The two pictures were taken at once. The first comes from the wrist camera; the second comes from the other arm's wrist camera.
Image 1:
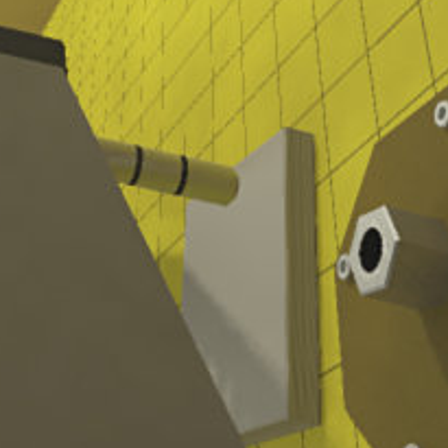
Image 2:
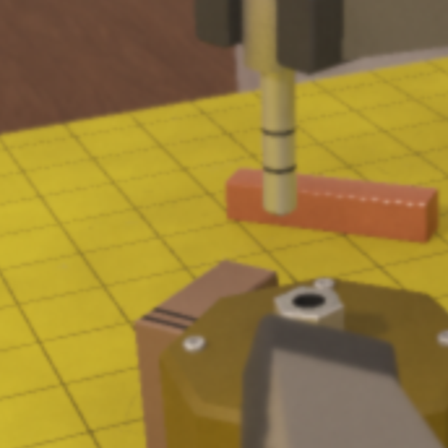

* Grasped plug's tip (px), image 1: (233, 187)
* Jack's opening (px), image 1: (370, 249)
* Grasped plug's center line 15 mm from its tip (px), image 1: (144, 167)
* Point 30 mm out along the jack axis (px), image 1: (192, 204)
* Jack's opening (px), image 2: (308, 301)
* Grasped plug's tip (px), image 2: (280, 210)
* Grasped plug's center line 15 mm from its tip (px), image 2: (279, 138)
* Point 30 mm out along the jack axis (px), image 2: (303, 162)
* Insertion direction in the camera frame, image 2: [0.05, 0.91, 0.42]
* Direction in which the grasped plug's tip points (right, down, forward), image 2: [0.02, 0.90, 0.43]
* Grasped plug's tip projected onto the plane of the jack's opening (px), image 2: (285, 312)
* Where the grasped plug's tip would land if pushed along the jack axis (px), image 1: (358, 219)

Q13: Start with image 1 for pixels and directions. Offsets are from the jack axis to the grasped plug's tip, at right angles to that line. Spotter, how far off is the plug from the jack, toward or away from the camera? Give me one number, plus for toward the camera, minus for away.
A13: -5.2 mm

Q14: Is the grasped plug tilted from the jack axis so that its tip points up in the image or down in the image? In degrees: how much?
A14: 2° up

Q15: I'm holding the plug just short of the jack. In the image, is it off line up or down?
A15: up

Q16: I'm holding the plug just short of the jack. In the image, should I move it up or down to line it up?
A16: down

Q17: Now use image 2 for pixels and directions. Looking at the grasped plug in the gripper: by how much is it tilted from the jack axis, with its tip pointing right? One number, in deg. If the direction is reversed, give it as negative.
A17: -2

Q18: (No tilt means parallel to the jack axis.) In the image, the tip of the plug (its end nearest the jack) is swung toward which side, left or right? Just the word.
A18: left
